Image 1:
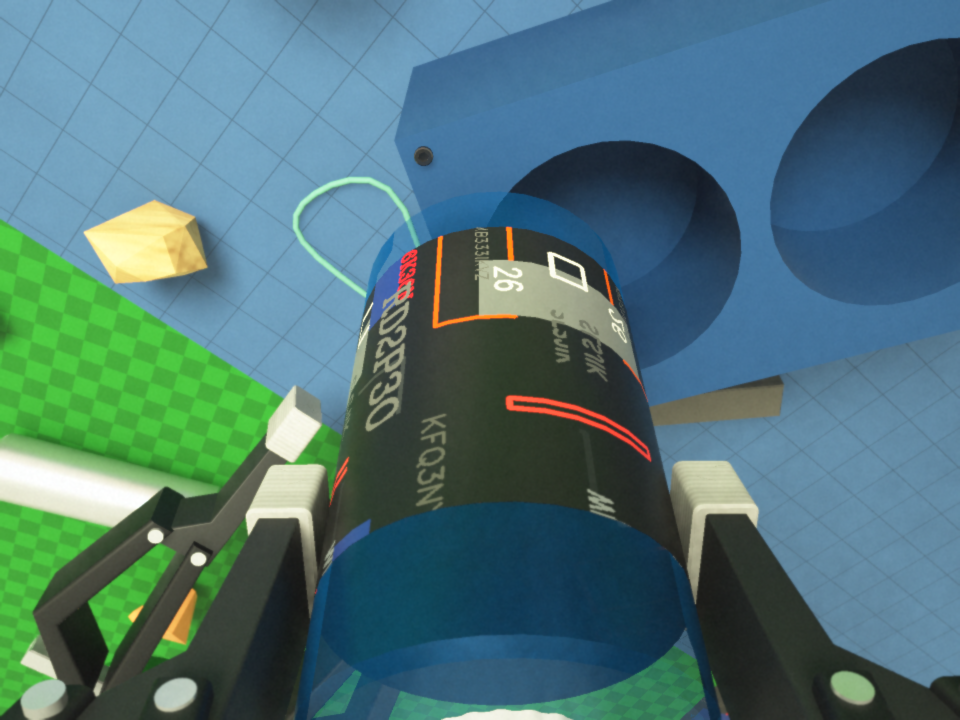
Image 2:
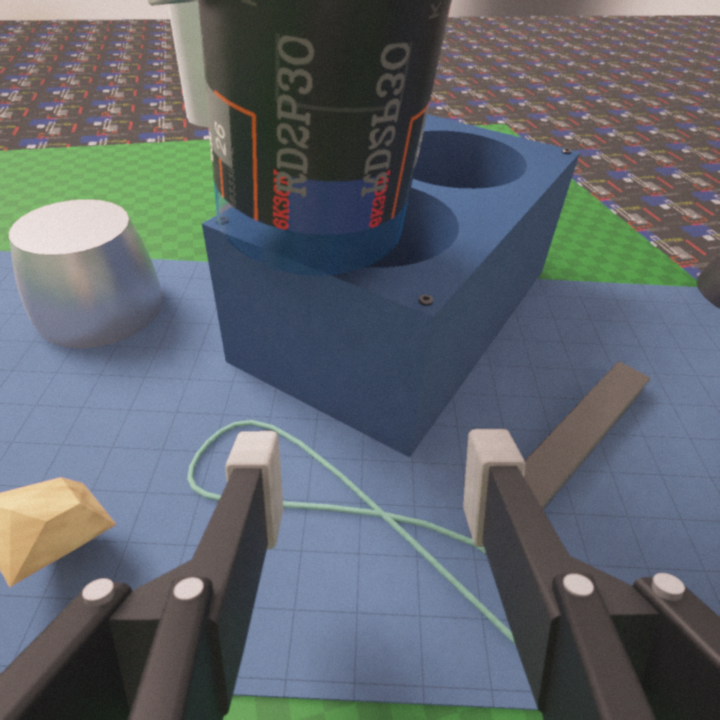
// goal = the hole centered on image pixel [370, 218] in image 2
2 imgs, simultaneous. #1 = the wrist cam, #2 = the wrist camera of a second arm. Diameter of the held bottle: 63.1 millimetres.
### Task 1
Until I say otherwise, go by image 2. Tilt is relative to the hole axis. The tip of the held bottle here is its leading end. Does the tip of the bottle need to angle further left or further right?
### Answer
Further right
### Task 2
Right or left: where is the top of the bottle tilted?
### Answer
right
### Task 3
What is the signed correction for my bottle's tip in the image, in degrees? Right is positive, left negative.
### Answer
5°
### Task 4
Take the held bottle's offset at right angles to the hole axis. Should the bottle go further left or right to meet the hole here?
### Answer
right
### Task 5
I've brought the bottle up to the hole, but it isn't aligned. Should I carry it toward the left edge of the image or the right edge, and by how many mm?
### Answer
The right edge, 22.0 mm
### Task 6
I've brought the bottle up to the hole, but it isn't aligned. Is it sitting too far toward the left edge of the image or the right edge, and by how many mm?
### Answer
The left edge, 22.0 mm
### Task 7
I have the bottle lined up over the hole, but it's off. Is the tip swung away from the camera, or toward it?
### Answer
Away from the camera.
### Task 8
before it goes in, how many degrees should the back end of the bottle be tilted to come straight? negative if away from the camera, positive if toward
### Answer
-6°
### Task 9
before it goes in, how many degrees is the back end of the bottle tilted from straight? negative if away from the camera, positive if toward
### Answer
+6°
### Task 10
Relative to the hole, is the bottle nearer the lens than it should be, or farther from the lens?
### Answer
Nearer
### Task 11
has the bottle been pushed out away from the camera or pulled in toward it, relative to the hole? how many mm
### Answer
pulled in toward the camera, 21.4 mm
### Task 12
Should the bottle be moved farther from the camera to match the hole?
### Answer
Yes
